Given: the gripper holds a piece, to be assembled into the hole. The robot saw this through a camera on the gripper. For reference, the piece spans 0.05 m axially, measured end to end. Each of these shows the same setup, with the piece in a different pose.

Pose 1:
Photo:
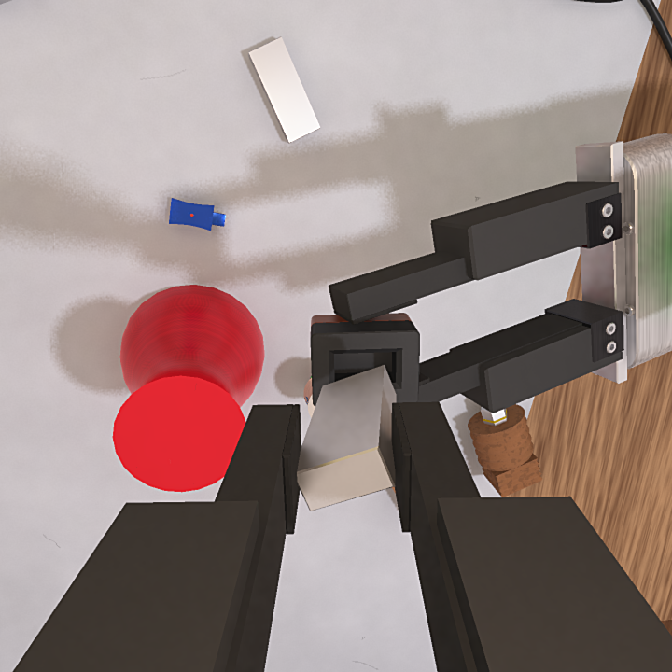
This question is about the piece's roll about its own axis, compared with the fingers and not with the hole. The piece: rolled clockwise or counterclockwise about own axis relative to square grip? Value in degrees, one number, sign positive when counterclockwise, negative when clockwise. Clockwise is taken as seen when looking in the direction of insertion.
+21

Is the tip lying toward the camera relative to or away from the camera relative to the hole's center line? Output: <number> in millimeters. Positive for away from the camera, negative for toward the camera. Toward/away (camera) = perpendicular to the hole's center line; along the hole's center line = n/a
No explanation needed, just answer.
-1
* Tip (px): [359, 389]
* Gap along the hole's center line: 17 mm

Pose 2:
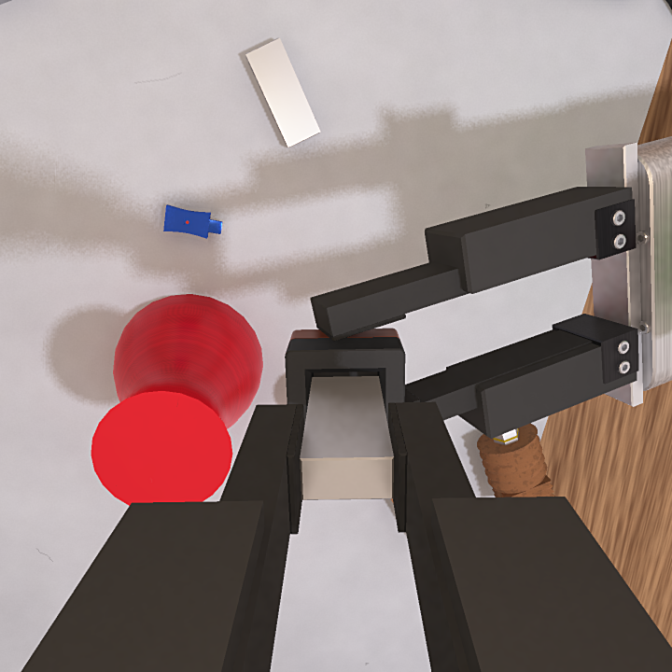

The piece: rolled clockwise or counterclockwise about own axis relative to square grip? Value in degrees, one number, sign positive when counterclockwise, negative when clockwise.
0

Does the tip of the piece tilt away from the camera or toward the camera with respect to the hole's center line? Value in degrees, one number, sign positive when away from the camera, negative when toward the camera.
0

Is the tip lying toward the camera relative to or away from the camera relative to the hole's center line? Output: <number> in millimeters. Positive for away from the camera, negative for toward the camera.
0
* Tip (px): [345, 391]
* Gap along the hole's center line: 1 mm

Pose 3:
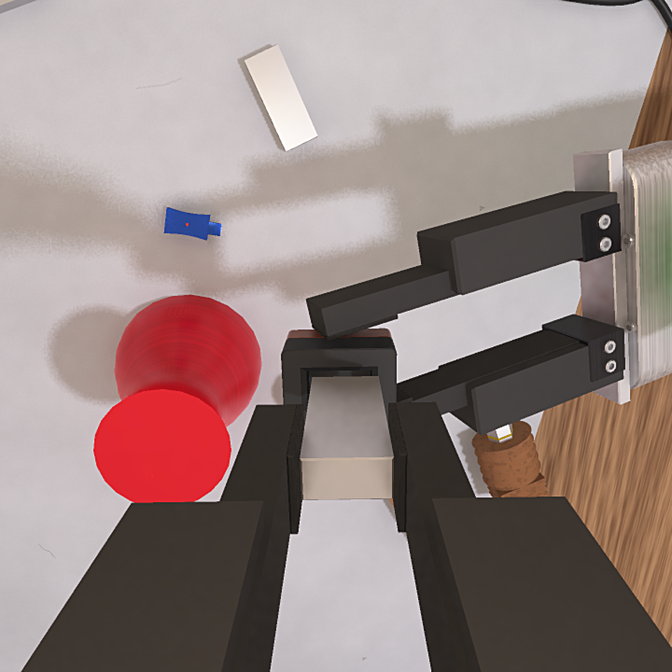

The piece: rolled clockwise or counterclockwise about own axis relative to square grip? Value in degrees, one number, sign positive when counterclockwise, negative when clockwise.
0

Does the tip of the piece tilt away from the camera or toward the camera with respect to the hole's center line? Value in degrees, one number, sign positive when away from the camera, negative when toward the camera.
0

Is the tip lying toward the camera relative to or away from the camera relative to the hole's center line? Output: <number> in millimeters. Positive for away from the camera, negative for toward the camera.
-2
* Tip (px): [345, 391]
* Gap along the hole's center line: 7 mm

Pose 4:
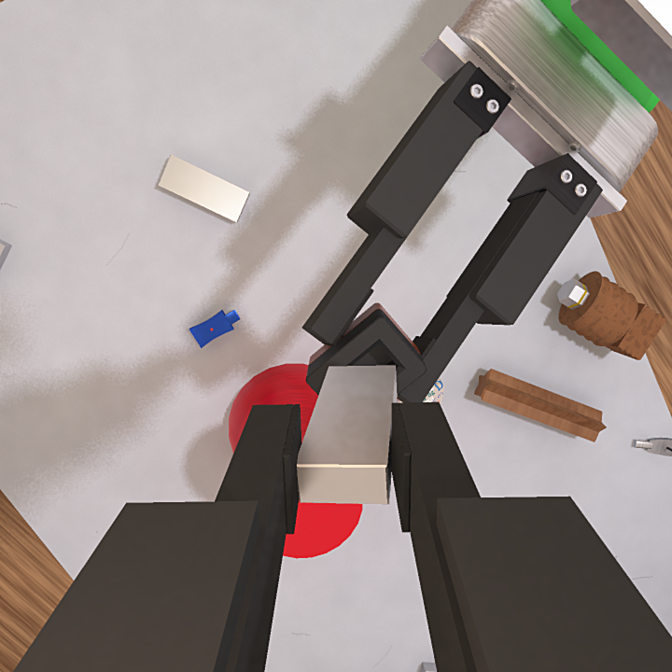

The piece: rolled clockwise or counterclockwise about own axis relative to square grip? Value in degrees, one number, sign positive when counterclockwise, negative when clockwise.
+3

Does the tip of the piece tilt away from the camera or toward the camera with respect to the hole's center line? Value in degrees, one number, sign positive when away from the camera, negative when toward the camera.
-5

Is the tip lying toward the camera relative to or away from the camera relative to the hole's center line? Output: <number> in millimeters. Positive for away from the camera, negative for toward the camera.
-8
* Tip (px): [363, 380]
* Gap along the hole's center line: 27 mm

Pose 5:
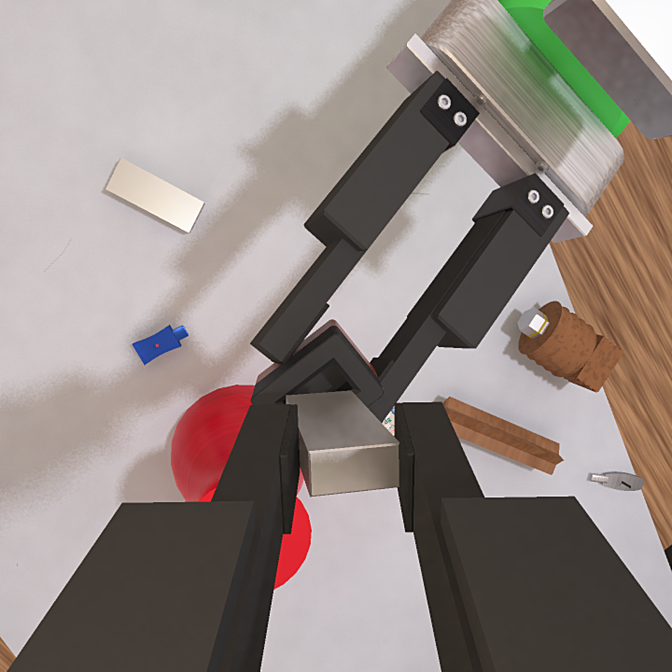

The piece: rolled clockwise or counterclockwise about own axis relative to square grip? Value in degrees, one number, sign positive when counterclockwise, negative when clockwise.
+1

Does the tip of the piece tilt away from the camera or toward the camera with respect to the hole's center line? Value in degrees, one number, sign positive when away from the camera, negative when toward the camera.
+5

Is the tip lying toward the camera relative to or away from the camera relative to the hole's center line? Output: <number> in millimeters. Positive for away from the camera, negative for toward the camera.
0
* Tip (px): [319, 408]
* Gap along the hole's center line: 11 mm

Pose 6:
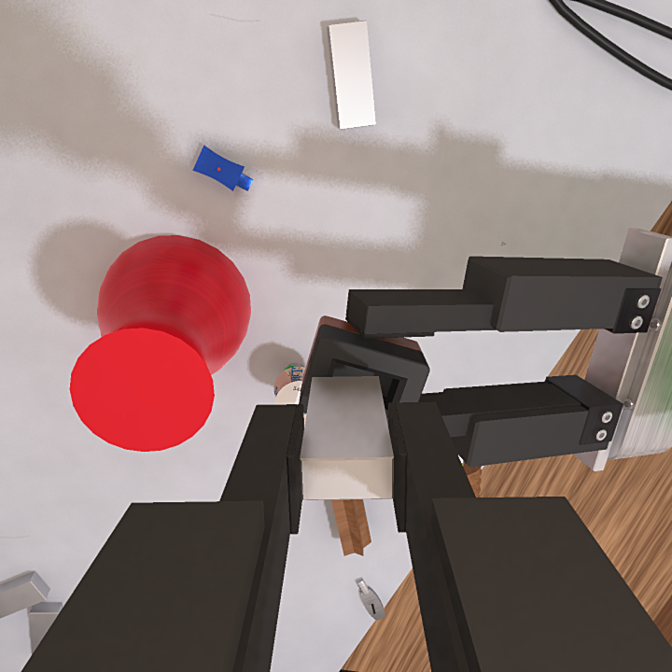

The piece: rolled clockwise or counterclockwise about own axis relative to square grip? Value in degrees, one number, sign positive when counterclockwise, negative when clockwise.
0

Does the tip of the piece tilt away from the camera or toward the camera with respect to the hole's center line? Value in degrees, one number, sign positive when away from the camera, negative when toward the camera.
+2

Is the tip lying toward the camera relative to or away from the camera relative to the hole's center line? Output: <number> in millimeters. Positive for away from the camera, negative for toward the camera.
-2
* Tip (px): [345, 391]
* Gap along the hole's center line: 5 mm

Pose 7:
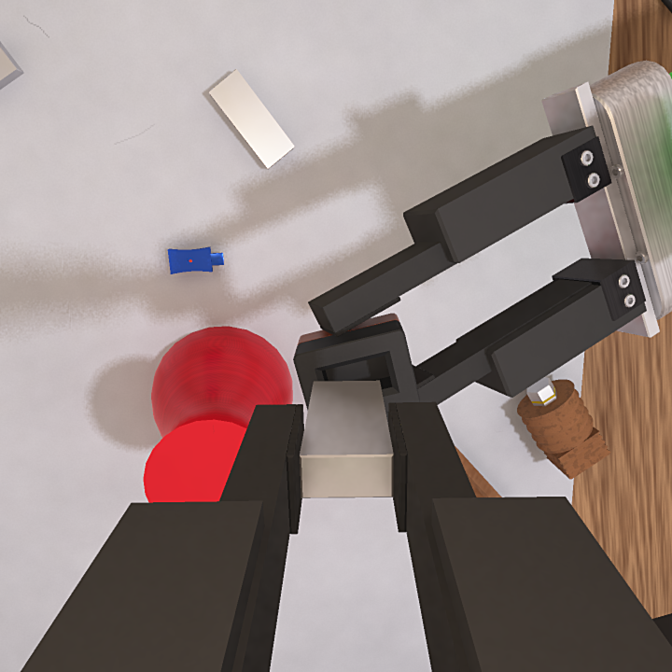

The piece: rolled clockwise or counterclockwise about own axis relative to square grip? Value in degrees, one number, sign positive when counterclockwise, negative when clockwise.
0

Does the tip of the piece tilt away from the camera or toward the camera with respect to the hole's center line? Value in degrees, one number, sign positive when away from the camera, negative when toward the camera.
+2

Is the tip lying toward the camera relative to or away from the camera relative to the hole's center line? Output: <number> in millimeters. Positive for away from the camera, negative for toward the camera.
+2
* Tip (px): [346, 396]
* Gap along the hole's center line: 9 mm

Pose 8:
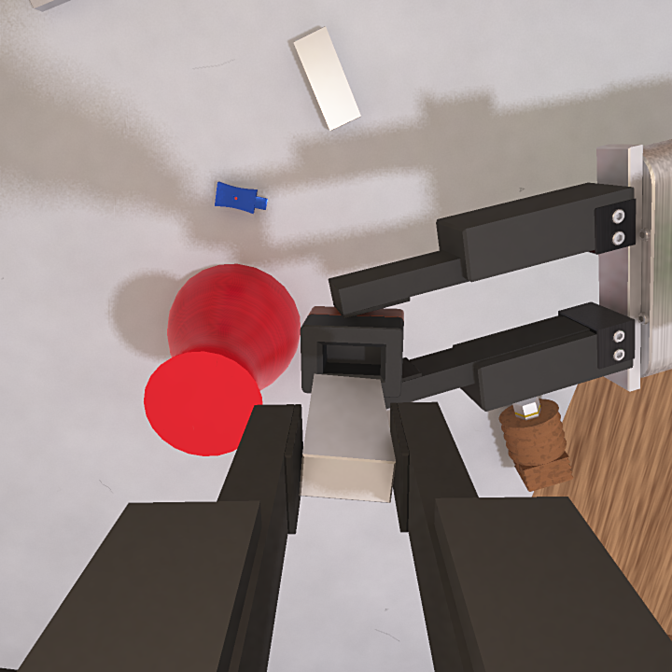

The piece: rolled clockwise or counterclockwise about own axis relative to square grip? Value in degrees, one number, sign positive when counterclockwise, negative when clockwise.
-6

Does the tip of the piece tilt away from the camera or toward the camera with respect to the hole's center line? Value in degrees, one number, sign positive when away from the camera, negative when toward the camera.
+5

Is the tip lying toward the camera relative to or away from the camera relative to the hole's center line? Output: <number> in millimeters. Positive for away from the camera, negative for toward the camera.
-2
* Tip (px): [345, 391]
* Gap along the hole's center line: 28 mm
